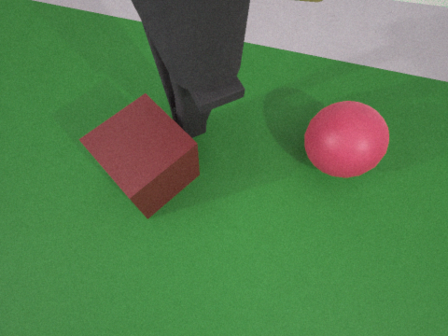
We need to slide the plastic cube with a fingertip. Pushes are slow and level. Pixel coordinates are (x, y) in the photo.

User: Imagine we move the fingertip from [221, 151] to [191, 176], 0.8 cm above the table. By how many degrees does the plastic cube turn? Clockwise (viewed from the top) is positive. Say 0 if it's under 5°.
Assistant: 19
